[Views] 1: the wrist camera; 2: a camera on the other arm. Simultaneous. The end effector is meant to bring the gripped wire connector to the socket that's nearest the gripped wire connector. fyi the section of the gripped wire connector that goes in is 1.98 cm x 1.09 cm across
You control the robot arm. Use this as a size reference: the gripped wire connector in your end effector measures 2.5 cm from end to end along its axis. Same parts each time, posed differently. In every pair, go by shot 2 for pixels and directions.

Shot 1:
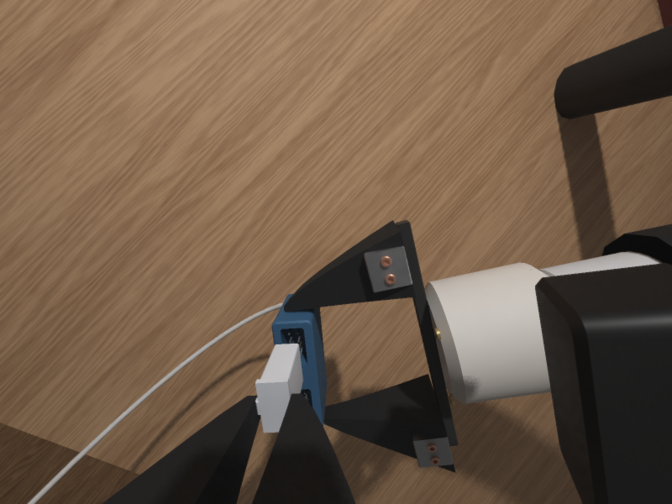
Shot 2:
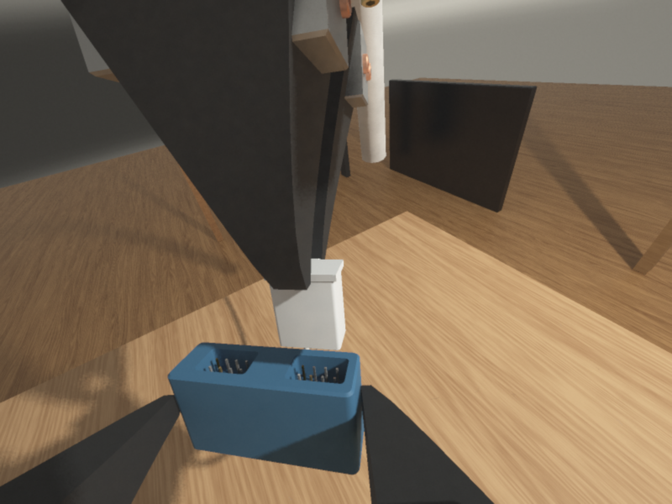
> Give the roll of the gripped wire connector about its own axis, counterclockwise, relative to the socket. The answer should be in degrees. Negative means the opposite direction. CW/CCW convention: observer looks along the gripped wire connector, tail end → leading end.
0
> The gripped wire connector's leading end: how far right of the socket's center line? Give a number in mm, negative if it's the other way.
0.0
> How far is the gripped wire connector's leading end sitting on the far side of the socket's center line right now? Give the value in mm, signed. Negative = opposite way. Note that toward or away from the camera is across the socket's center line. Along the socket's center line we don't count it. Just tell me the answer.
0.0

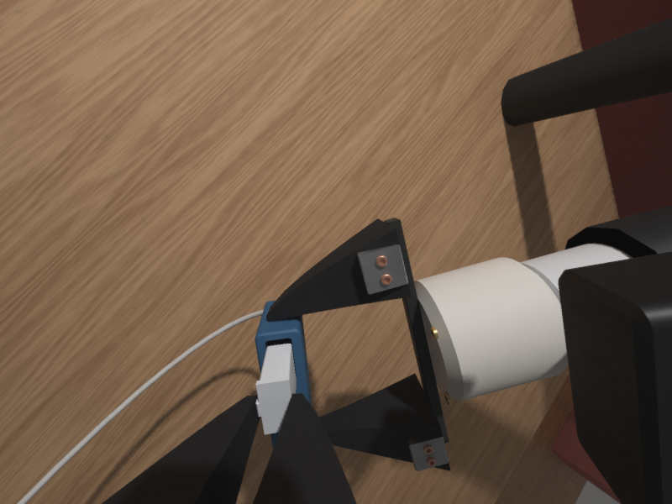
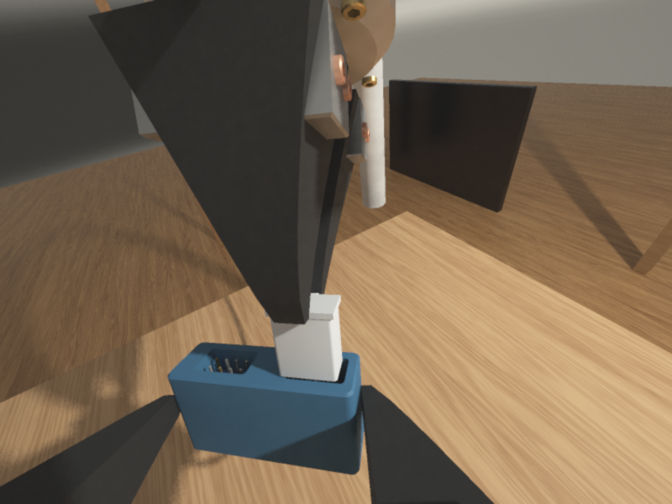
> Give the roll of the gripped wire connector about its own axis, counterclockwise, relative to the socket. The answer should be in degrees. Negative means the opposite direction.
0
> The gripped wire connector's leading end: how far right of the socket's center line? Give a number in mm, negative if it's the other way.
-1.9
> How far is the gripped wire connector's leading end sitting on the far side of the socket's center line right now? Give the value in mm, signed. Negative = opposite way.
0.6
